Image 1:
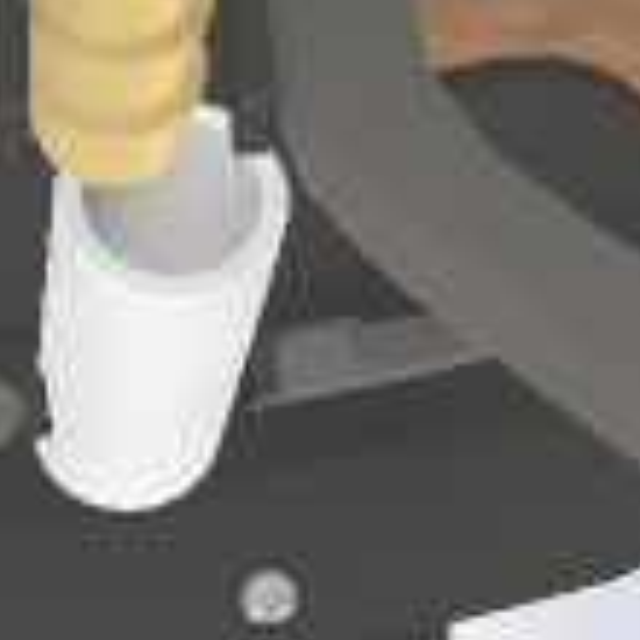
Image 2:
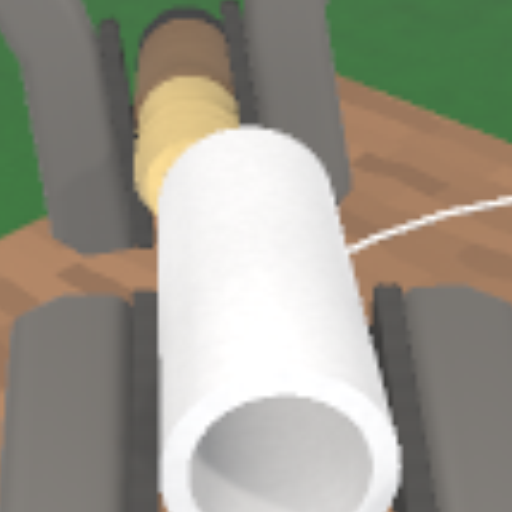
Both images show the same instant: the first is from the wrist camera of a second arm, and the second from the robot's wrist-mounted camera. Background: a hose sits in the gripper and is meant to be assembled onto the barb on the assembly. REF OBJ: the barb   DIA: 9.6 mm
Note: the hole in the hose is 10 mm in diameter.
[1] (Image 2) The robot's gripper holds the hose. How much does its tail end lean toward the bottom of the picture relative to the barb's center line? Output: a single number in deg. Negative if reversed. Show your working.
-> Leading end at [245, 207]
30 mm back along its center line: [271, 404]
If it were straight, that would be at [268, 333]
The difference has a component of 73.3 px toward the bottom of the picture
At about 16.02 px/mm, that's 73.3 / 16.02 = 4.6 mm
Its tail end leans asin(4.6 / 30) = 9° that way, so its leading end points toward the top of the picture
Final answer: +9
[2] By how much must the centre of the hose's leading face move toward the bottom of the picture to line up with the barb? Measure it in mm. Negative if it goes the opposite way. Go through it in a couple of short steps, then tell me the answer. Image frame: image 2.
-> Leading end at [245, 207], barb at [193, 186]
Gap along the axis ≈ 7.1 mm
Pushed straight on, it lands at [241, 185]
Its miss has a component of 1.3 px toward the top of the picture
Scale that way ≈ 12.29 px/mm
Offset = 1.3 / 12.29 = 0.1 mm
Final answer: +0.1
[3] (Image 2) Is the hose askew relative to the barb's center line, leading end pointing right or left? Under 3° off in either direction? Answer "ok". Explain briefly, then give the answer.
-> Leading end at [245, 207]
30 mm back along its center line: [271, 404]
If it were straight, that would be at [268, 333]
The difference has a component of 4.8 px right
At about 17.4 px/mm, that's 4.8 / 17.4 = 0.3 mm
Its tail end leans asin(0.3 / 30) = 1° that way, so its leading end points left
Final answer: ok
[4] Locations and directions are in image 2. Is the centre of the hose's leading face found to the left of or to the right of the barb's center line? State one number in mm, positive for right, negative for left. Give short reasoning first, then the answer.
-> Leading end at [245, 207], barb at [193, 186]
Gap along the axis ≈ 7.1 mm
Pushed straight on, it lands at [241, 185]
Its miss has a component of 48.5 px right
Scale that way ≈ 12.79 px/mm
Offset = 48.5 / 12.79 = 3.8 mm
Final answer: +3.8
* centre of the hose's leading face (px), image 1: [172, 196]
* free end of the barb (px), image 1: [109, 129]
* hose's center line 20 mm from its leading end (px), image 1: [145, 332]
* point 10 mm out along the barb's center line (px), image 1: [102, 234]
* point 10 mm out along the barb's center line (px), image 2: [195, 218]
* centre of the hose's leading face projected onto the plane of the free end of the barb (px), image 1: [180, 120]
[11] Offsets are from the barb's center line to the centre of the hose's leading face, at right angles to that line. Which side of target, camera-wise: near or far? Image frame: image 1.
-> Far.
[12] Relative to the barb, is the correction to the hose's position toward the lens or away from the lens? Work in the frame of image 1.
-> Toward the lens
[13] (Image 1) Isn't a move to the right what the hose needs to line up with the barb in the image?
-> No
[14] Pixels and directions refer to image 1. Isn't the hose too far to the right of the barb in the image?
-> Yes
